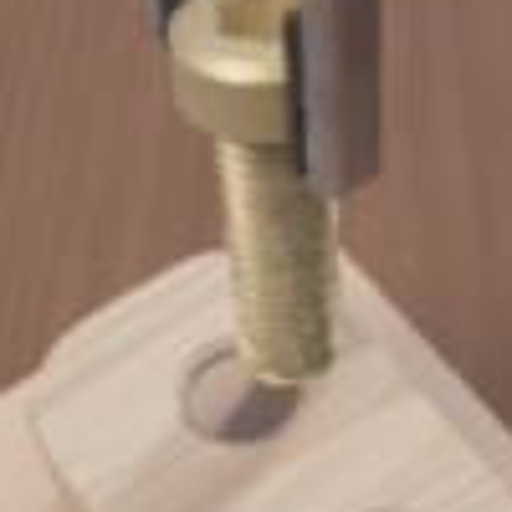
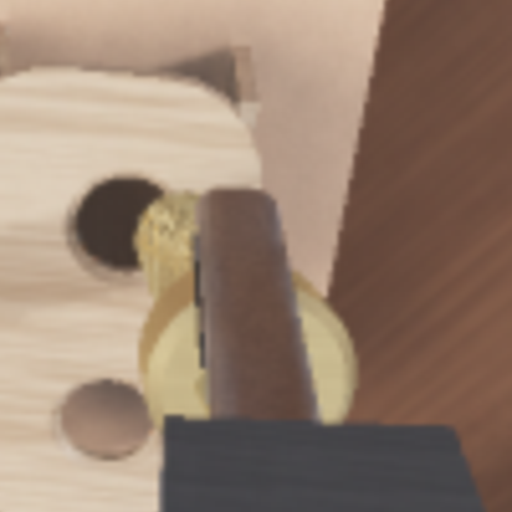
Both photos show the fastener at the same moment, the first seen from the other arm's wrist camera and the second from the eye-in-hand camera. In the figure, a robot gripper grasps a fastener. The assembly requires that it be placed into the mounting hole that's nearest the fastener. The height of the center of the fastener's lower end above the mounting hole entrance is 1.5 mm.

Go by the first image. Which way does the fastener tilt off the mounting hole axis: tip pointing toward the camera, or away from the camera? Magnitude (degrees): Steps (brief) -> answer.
If it were straight, the fastener would be seen about 34° from end-on
It's seen about 45° from end-on
Its rear end leans 45 - 34 = 11° away from the camera, so its tip points toward the camera
=> 11° toward

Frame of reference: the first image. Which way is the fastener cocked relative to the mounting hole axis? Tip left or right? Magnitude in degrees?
2° left

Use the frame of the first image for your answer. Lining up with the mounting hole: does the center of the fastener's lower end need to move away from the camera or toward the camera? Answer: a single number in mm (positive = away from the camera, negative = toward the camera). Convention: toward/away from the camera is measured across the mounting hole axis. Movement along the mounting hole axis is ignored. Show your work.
The first image: tip at (291, 349), mounting hole at (242, 388)
The second image: tip at (184, 236), mounting hole at (126, 229)
Let g be the gap along the axis, d the offset away from the first image's camera, and s the offset to the right in the first image
s ≈ 8.0 mm
In the first image it looks 4.4 mm out along the axis: 0.55 g + 0.83 d - 0.02 s = 4.4
In the second image it looks 0.3 mm out along the axis: 0.41 g - 0.81 d + 0.42 s = 0.3
Solving: g = 1.5 mm, d = 4.5 mm
=> -4.5
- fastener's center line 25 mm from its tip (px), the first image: (281, 221)
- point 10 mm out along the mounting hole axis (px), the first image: (235, 350)
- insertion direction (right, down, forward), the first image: [-0.01, 0.50, 0.86]
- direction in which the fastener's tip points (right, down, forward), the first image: [-0.02, 0.66, 0.76]
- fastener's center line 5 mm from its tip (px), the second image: (188, 246)
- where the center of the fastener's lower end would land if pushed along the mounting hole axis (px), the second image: (183, 232)
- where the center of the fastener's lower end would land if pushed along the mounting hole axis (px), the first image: (291, 354)

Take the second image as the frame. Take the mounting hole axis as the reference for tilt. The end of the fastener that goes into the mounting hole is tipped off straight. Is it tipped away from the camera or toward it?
away

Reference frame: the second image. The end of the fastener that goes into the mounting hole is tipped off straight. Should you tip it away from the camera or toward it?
toward

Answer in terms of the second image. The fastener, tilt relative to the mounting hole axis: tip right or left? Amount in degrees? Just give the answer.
7° left

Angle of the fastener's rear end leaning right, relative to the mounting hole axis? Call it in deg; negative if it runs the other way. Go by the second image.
7
